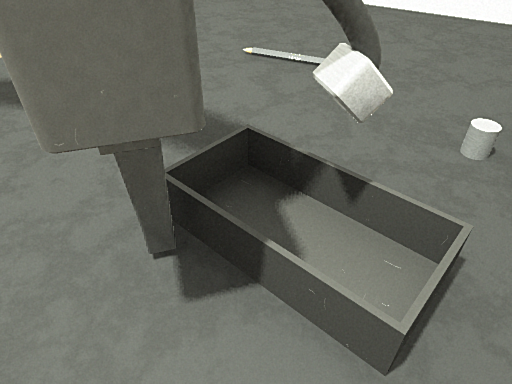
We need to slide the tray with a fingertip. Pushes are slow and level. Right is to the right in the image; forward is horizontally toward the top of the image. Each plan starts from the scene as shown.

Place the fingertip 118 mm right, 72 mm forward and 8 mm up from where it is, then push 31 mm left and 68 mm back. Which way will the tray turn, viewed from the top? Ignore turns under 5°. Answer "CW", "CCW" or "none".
none

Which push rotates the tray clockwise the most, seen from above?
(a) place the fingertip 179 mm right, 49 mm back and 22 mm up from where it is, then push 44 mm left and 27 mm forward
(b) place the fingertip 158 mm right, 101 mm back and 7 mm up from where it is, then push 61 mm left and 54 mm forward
(b)

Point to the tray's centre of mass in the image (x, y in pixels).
(299, 226)

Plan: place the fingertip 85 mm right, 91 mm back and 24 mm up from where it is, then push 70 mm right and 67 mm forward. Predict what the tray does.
It slides, and turns counterclockwise by about 35° (seen from above).

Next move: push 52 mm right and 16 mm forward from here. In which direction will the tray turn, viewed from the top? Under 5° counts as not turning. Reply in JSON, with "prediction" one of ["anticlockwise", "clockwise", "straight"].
{"prediction": "clockwise"}

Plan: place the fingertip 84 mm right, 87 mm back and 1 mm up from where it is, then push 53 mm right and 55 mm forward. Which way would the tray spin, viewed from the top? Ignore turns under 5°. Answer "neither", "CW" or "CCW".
CCW

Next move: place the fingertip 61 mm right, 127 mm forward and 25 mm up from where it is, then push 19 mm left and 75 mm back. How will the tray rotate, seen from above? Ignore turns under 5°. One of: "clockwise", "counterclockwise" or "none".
counterclockwise

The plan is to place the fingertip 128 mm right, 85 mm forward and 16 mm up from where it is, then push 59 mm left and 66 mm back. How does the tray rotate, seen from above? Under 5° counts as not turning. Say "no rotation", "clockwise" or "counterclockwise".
counterclockwise

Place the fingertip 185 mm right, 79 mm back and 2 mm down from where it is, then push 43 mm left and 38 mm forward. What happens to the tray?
It slides along with almost no turn.
